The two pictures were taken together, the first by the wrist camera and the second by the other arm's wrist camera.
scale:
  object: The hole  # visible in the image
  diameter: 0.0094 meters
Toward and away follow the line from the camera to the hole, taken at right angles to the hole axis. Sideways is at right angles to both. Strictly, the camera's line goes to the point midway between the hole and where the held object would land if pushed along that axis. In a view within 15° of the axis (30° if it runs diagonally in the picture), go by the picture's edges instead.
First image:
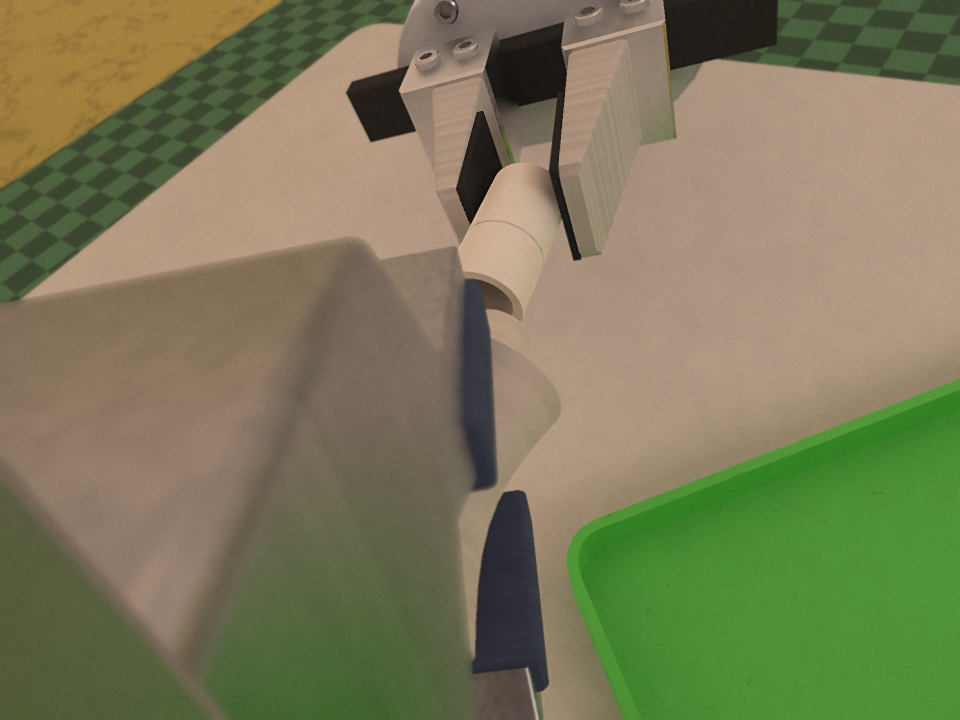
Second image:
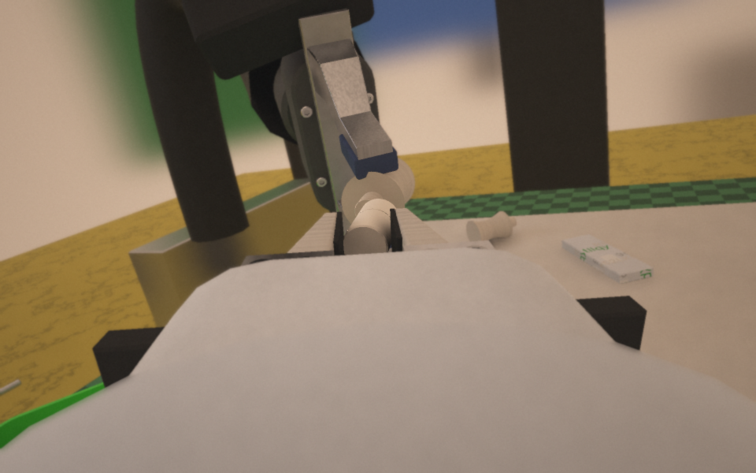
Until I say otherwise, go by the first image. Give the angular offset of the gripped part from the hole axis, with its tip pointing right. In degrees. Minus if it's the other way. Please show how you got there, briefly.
Tip at (499, 330)
10 mm back along its center line: (471, 391)
If it were straight, that would be at (474, 391)
The difference has a component of 2.0 px left
At about 8.25 px/mm, that's 2.0 / 8.25 = 0.2 mm
Its tail end leans asin(0.2 / 10) = 1° that way, so its tip points right
Answer: +1
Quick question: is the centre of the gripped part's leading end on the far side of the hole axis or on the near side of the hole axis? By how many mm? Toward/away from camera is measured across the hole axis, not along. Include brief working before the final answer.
The first image: tip at (499, 330), hole at (480, 303)
The second image: tip at (366, 211), hole at (379, 217)
Let g be the gap along the axis, d the offset away from the first image's camera, and s the offset to the right in the first image
s ≈ 3.8 mm
In the first image it looks 2.0 mm out along the axis: 0.79 g + 0.61 d - 0.02 s = 2.0
In the second image it looks -4.4 mm across the axis (right is positive): 0.88 d - 0.48 s = -4.4
Solving: g = 4.9 mm, d = -2.9 mm
Answer: 2.9 mm to the near side
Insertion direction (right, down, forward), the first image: [0.33, -0.78, 0.54]
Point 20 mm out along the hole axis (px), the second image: (388, 199)
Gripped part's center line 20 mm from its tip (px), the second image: (379, 194)
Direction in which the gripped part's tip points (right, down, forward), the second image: [-0.19, 0.36, -0.91]
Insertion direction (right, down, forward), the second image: [-0.16, 0.36, -0.92]
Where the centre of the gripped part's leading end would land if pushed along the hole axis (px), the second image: (364, 216)
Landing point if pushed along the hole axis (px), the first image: (511, 302)
